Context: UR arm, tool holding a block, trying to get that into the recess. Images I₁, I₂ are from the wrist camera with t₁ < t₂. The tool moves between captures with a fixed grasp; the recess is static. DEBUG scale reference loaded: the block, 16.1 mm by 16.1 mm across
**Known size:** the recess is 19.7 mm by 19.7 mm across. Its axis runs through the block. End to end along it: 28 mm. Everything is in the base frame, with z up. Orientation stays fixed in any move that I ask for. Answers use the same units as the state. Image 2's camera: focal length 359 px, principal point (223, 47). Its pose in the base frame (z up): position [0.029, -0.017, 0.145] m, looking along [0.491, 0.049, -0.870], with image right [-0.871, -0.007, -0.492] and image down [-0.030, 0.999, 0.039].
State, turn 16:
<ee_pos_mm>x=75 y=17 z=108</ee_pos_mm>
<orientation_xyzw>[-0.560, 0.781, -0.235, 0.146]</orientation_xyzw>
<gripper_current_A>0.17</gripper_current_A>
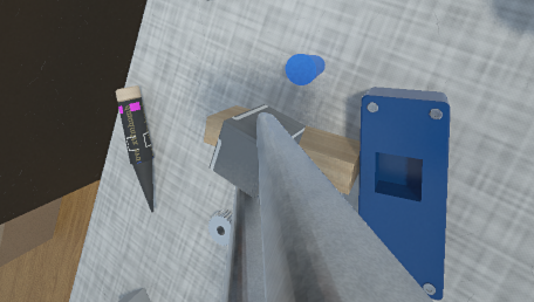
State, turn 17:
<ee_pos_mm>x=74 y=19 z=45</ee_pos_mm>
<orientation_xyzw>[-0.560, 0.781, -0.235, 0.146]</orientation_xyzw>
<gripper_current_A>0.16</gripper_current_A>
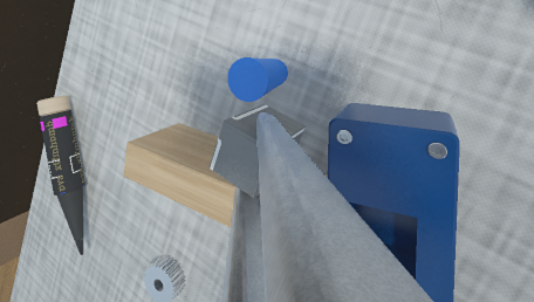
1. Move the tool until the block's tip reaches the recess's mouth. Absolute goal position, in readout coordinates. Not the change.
x=41 y=49 z=41
